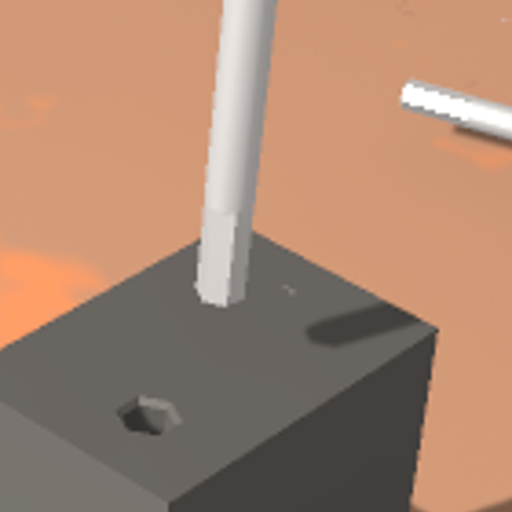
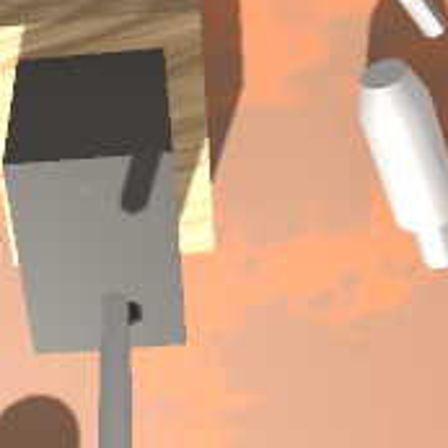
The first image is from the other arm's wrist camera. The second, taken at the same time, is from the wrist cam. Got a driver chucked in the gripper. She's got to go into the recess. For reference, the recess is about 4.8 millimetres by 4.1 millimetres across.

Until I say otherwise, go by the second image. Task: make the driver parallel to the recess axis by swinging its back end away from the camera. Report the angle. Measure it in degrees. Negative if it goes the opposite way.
0
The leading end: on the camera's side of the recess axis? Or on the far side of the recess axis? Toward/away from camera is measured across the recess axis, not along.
Camera's side
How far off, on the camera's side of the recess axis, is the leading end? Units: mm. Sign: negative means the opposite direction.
9.6
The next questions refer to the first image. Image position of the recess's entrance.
(149, 415)
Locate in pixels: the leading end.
(219, 295)
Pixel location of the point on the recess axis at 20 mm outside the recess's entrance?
(166, 223)
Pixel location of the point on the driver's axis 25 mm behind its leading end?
(245, 48)
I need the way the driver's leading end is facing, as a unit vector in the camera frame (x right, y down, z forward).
[-0.09, 0.85, 0.51]
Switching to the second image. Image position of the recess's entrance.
(126, 312)
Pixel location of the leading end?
(115, 299)
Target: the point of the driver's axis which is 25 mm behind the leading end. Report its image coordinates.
(115, 419)
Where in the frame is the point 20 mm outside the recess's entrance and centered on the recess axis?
(127, 401)
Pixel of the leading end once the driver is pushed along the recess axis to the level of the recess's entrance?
(115, 267)
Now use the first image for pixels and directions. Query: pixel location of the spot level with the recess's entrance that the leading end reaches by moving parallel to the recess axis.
(212, 367)
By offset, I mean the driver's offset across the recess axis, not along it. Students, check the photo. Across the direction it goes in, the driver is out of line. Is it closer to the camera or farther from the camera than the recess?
Farther
